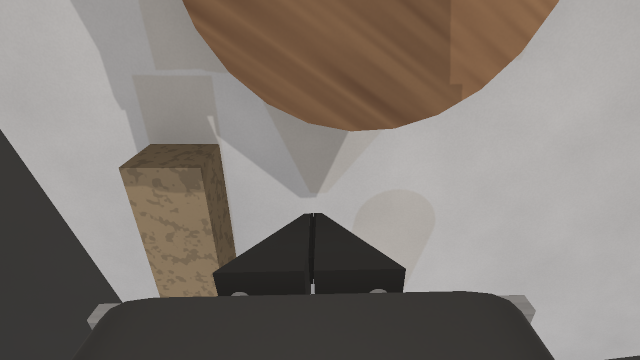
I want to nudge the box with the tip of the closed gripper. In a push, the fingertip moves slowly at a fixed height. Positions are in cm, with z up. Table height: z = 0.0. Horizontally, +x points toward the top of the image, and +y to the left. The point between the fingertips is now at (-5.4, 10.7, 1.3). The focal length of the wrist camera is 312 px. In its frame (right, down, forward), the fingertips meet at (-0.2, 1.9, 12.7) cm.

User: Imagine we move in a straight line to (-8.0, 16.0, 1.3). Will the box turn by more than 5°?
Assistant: Yes.

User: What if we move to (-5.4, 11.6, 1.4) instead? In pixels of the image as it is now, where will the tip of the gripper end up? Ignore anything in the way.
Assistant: (290, 227)

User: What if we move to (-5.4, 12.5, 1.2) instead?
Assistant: (269, 224)

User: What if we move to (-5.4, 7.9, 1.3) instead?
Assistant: (382, 225)
